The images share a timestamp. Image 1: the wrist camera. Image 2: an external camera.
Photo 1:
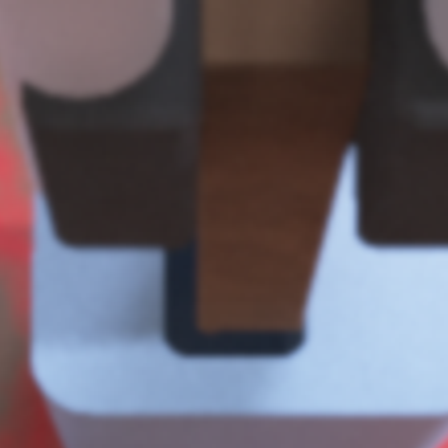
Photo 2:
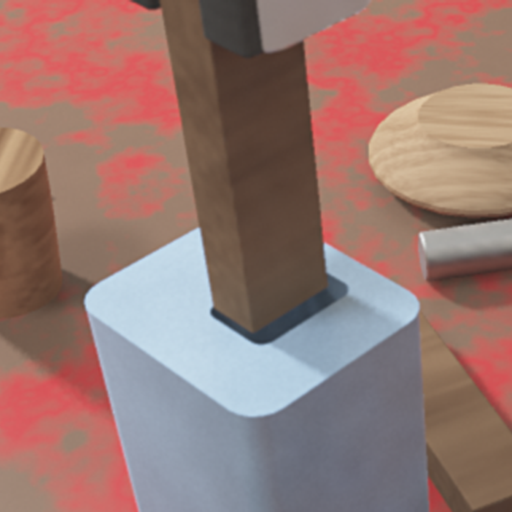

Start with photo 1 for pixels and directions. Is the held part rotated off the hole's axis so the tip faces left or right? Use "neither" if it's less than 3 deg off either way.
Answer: neither
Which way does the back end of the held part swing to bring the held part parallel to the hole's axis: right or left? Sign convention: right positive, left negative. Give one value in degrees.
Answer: 1
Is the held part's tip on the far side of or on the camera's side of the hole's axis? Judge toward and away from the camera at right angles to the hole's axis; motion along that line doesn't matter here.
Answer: Far side
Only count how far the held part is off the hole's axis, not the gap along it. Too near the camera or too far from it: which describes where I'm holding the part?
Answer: Too far from it.
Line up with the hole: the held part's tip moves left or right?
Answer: Left
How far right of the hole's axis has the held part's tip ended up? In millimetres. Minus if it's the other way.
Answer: 1
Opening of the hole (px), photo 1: (234, 256)
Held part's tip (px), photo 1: (249, 249)
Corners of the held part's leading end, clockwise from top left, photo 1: (197, 169), (301, 169), (303, 331), (197, 331)
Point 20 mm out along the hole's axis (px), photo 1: (242, 191)
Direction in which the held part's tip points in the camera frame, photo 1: [0.01, 0.16, 0.99]
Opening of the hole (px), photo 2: (280, 300)
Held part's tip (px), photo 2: (271, 297)
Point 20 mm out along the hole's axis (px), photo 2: (265, 195)
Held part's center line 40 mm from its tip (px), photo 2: (241, 75)
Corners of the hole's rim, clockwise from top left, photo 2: (203, 311), (297, 254), (355, 289), (261, 349)
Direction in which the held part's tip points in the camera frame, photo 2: [0.00, 0.74, 0.67]
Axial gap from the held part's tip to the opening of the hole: 0 mm
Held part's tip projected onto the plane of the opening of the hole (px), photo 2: (271, 298)
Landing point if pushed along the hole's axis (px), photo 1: (249, 250)
